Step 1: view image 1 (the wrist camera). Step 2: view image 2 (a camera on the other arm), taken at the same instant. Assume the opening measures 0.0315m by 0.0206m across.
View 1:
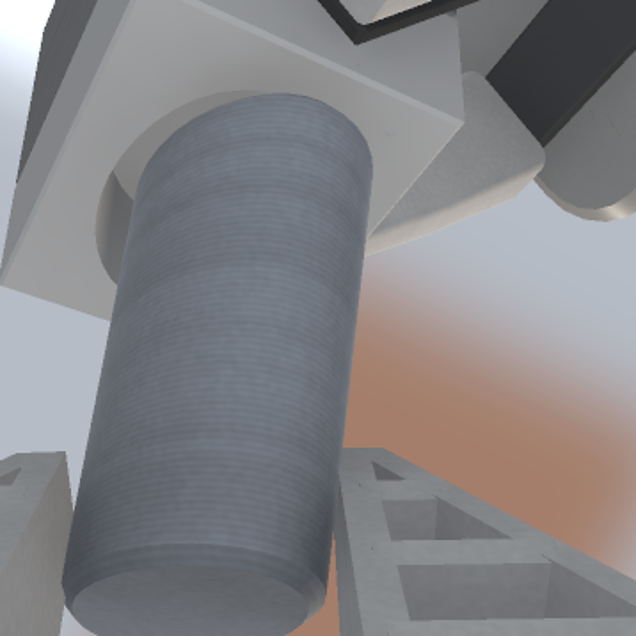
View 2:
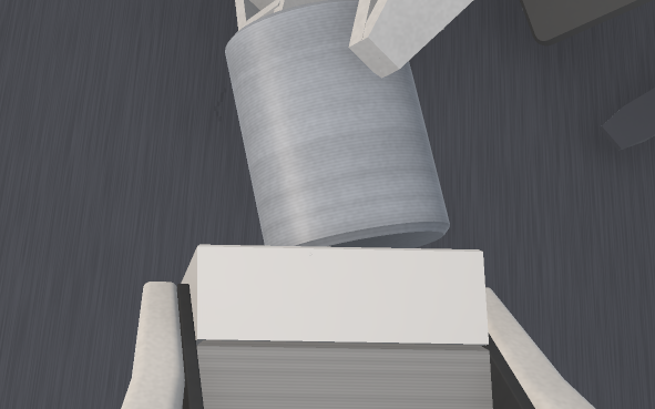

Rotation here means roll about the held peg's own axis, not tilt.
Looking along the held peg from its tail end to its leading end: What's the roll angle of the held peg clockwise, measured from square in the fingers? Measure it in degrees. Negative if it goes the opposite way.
26.0
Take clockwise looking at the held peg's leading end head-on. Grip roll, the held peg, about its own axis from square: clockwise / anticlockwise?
Anticlockwise
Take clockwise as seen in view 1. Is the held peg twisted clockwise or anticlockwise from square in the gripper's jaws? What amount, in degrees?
Clockwise, 26.0 deg
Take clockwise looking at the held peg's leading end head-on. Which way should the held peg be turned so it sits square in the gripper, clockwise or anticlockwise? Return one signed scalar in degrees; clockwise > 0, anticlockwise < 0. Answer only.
26.0
